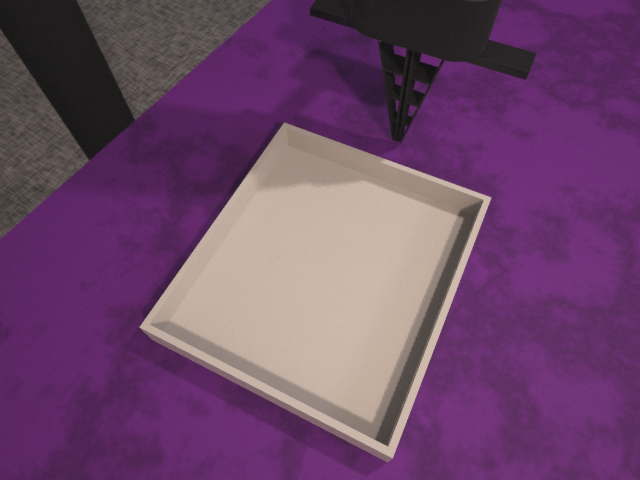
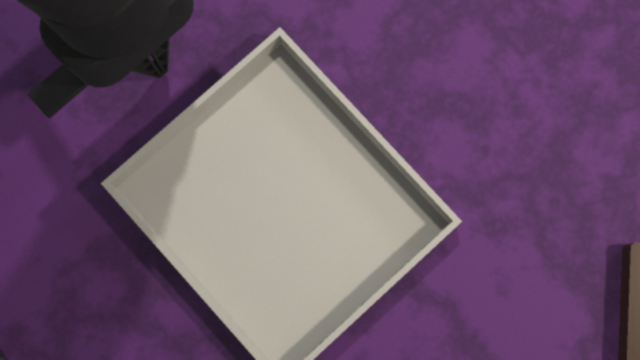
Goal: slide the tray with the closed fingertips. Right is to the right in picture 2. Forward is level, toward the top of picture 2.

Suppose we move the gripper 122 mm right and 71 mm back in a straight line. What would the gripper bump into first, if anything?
The tray
